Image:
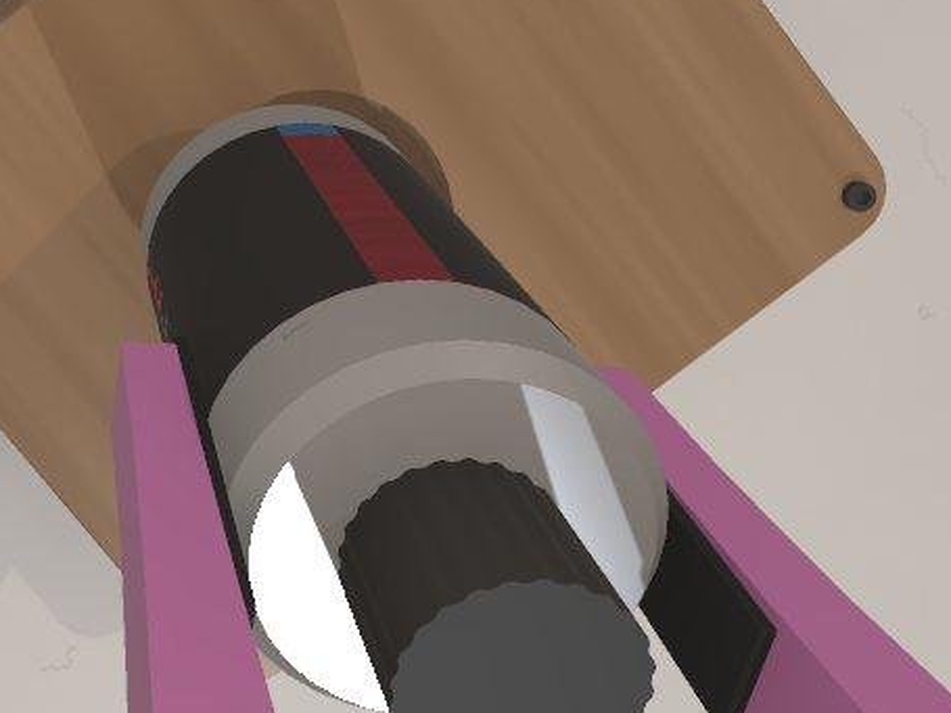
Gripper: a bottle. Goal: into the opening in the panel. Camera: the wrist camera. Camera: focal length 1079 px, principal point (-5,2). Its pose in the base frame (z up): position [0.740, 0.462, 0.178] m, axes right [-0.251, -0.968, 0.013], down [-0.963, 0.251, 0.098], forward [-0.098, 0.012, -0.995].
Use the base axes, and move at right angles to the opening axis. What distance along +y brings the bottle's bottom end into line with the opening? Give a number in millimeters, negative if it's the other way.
-7
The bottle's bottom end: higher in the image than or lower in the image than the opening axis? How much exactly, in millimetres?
higher, 2 mm
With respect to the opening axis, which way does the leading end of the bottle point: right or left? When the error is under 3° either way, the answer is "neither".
neither
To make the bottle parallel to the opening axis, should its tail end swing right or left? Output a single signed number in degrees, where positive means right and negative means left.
1
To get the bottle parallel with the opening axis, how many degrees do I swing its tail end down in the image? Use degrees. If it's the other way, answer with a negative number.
-9
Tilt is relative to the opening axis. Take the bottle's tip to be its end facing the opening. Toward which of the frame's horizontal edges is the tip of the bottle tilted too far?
Toward the top edge
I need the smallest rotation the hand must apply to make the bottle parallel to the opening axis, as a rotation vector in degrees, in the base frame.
[3, 9, 0]
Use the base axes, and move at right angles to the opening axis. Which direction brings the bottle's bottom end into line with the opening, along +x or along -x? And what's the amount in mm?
-x, 4 mm
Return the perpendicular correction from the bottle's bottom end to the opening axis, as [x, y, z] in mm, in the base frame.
[-4.3, -6.8, 0.0]
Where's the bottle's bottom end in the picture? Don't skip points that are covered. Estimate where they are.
(278,230)
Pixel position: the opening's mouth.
(315,227)
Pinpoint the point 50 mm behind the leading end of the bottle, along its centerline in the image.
(425,506)
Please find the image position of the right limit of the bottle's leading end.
(403,231)
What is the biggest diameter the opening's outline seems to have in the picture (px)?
279 px
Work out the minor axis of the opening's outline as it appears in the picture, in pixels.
266 px
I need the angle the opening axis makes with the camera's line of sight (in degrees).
24°
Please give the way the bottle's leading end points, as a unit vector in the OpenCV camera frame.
[0.01, -0.26, 0.97]
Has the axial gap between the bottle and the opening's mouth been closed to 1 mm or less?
no
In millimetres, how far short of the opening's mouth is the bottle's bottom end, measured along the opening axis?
9 mm
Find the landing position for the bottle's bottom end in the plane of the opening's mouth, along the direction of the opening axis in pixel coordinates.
(260,209)
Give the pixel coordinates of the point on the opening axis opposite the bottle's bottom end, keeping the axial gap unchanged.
(337,248)
